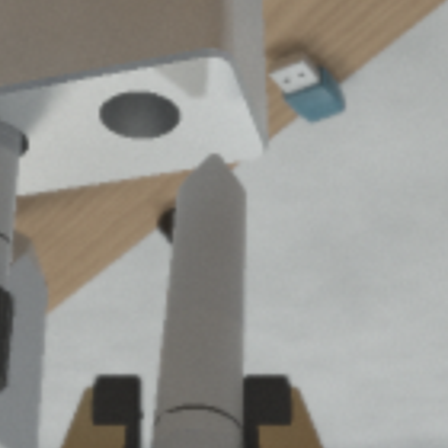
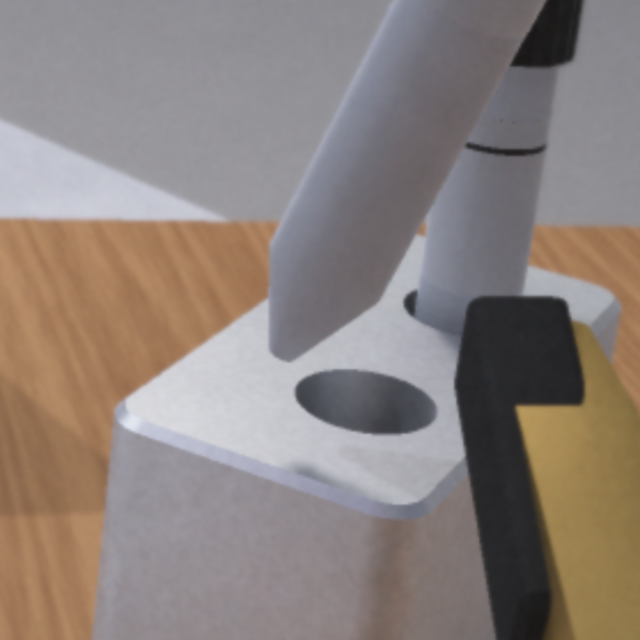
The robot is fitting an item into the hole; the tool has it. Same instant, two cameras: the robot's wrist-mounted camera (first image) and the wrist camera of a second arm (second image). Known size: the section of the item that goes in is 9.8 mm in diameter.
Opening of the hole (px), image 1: [140, 116]
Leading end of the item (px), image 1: [214, 159]
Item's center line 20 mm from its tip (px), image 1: [208, 253]
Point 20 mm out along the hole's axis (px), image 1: [136, 234]
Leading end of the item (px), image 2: [282, 351]
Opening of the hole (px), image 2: [365, 401]
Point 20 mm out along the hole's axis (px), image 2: [396, 182]
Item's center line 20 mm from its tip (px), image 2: [385, 157]
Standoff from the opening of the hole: 7 mm
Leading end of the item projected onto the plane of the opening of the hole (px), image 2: [272, 430]
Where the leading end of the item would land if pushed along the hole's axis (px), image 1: [213, 119]
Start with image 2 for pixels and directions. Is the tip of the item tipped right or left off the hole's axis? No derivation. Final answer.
Left
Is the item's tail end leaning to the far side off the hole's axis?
No
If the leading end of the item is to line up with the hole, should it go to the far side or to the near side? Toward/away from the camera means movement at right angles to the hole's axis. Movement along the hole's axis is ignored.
Far side
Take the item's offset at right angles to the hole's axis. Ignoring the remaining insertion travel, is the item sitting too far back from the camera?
No.
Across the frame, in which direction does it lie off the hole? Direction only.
left
